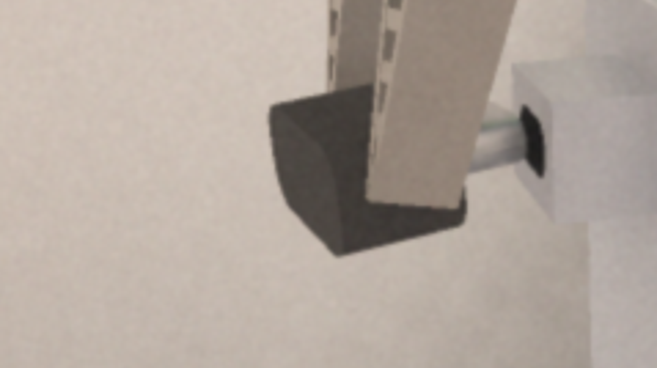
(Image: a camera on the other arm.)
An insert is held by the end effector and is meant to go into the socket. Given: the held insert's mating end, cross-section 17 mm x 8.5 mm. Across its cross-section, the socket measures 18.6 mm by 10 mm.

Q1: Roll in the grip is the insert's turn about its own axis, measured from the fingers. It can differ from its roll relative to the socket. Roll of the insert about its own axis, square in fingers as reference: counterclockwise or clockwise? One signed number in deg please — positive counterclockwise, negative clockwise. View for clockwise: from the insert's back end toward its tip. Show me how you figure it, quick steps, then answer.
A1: Across its tip, its midline runs from (506, 108) to (510, 153)
Square in the fingers, that would run from (504, 107) to (512, 153)
So it's rolled about 9° clockwise
=> -9
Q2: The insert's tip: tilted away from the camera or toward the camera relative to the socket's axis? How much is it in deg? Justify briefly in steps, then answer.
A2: If it were straight, the insert would be seen about 78° from end-on
It's seen about 70° from end-on
Its back end leans 78 - 70 = 8° toward the camera, so its tip points away from the camera
=> Away, 8°
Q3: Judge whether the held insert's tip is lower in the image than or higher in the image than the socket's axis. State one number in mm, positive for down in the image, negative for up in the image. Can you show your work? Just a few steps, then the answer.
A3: Tip at (508, 130), socket at (532, 140)
Gap along the axis ≈ 4.1 mm
Pushed straight in, it lands at (531, 128)
Its miss has a component of 12.2 px up in the image
Scale that way ≈ 5.84 px/mm
Offset = 12.2 / 5.84 = 2.1 mm
=> -2.1
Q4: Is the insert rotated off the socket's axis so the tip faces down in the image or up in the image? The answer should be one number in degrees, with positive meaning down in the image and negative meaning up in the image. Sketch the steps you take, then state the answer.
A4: Tip at (508, 130)
30 mm back along its center line: (339, 169)
If it were straight, that would be at (331, 147)
The difference has a component of 23.0 px down in the image
At about 6.08 px/mm, that's 23.0 / 6.08 = 3.8 mm
Its back end leans asin(3.8 / 30) = 7° that way, so its tip points up in the image
=> -7
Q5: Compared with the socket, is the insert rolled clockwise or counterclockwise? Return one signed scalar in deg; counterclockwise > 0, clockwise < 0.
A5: -1
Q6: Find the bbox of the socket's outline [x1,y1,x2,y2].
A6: [520, 105, 545, 176]
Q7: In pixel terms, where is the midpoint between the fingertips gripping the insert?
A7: (385, 181)
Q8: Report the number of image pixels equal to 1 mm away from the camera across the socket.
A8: 1.3
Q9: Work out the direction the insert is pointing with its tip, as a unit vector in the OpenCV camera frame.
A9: [0.89, -0.19, 0.41]
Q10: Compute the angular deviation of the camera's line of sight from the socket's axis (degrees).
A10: 77°
